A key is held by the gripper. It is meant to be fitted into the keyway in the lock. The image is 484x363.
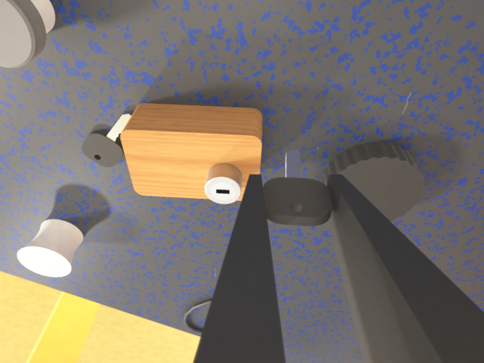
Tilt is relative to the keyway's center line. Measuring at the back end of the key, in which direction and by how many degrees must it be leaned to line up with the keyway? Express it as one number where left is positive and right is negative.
-3.3°
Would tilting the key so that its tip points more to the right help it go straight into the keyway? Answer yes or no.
no
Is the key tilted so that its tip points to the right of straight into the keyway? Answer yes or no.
yes
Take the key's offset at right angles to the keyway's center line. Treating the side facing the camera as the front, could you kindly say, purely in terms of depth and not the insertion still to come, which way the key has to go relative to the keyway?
Toward the back
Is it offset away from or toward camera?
Toward
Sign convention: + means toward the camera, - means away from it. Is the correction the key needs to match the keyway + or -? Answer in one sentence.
The correction is -.
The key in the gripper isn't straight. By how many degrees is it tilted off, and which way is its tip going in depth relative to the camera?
8.6°, tip away from the camera
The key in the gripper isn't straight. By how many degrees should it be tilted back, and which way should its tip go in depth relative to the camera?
8.6°, tip toward the camera
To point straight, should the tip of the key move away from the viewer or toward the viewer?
toward
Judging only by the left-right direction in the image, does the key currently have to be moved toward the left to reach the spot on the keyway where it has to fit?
Yes
